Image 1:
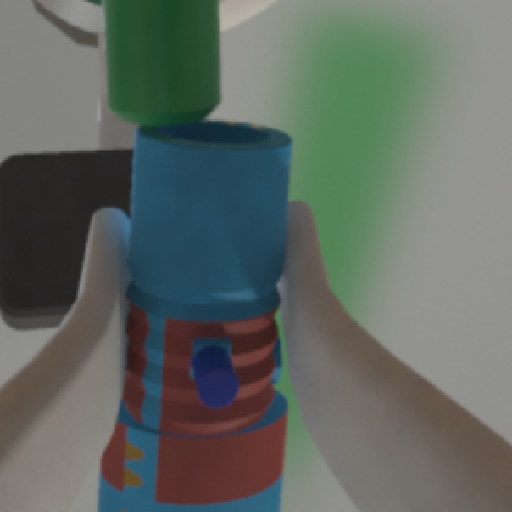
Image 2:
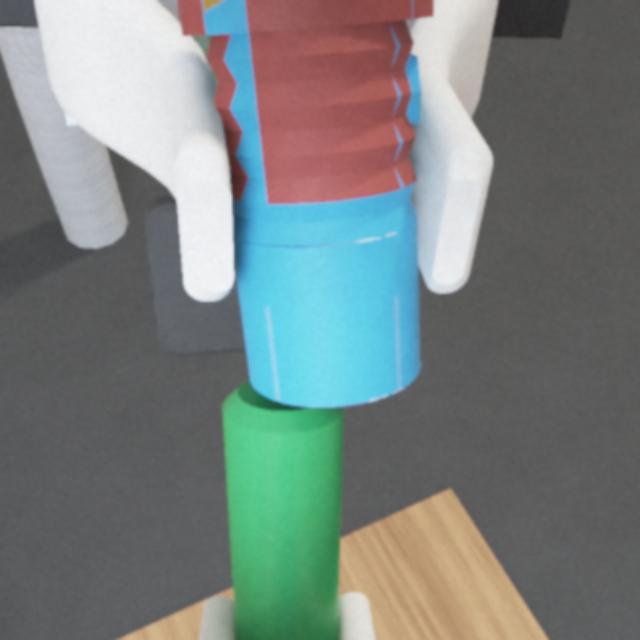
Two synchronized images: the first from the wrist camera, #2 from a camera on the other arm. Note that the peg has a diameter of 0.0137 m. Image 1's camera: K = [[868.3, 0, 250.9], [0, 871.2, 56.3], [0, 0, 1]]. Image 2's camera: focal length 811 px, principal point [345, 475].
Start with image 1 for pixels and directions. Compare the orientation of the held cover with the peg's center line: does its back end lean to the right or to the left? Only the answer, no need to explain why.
Left

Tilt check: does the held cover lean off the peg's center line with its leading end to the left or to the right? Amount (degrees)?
Right, 5°

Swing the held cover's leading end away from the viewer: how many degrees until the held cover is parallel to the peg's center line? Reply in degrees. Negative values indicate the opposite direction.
-1
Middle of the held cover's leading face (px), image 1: [214, 132]
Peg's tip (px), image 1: [165, 117]
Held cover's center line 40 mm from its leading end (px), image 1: [193, 449]
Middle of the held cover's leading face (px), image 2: [335, 371]
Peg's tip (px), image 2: [283, 391]
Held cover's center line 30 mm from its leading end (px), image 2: [312, 74]
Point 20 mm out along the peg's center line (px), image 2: [280, 207]
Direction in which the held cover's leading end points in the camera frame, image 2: [0.07, 0.86, 0.50]
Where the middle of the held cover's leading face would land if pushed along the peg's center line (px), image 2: [334, 387]
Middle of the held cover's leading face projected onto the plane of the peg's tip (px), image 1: [213, 116]

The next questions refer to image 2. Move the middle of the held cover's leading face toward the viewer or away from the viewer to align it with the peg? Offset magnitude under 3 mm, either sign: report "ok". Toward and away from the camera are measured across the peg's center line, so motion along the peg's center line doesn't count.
ok

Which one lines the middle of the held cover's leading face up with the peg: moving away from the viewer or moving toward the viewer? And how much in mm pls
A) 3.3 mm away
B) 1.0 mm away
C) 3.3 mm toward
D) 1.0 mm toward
D
